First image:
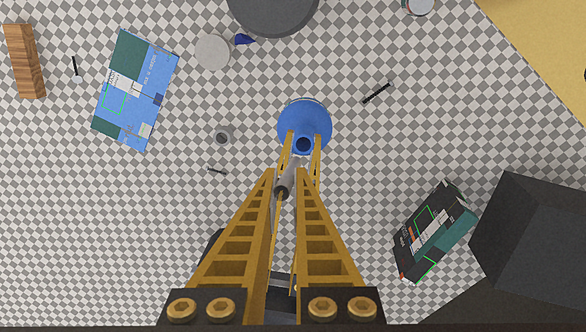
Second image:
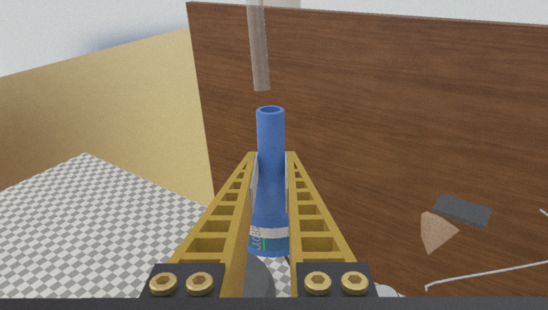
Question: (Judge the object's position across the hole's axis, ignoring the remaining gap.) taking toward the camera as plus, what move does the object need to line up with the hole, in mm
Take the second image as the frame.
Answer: -8 mm

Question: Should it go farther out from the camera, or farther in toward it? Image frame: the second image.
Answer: Farther out from the camera, 8 mm.

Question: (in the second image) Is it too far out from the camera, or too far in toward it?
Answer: Too far in toward the camera, 8 mm.

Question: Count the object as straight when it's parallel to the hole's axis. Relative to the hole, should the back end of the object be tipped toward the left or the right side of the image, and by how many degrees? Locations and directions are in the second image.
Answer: Toward the right side, 3 degrees

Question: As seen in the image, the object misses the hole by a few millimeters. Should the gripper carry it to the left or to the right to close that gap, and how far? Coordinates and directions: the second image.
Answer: To the right, 3 mm

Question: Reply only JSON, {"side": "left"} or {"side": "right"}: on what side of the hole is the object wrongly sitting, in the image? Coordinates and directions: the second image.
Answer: {"side": "left"}

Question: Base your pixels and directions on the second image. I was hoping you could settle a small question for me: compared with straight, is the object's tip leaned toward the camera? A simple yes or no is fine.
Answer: Yes

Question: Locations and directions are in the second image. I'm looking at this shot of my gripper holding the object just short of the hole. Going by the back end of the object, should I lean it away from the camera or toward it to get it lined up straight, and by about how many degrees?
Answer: Toward the camera, 7°

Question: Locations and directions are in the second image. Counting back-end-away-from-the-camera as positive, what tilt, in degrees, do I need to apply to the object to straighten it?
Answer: -7 degrees
